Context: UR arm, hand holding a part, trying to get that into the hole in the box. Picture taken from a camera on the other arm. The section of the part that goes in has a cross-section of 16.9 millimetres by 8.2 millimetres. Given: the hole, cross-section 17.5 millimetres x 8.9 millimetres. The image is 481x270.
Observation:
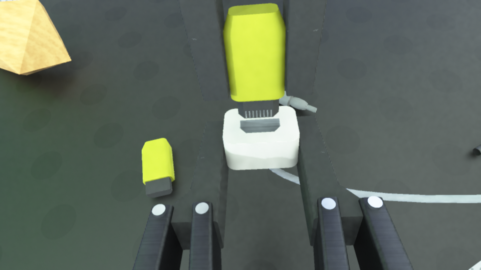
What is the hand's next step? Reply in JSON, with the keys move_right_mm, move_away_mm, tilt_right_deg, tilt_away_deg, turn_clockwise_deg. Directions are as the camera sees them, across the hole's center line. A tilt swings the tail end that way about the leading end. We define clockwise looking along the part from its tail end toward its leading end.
{"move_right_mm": 0.3, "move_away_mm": 0.0, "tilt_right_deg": 0, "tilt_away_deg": 0, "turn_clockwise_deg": 0}

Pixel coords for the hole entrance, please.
(259, 125)

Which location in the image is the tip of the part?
(258, 112)

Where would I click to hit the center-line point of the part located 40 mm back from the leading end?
(253, 15)

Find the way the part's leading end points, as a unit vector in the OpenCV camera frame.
[0.08, 0.74, 0.67]

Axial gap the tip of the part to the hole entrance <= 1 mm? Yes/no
No

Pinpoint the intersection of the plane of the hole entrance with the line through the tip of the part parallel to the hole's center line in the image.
(259, 125)
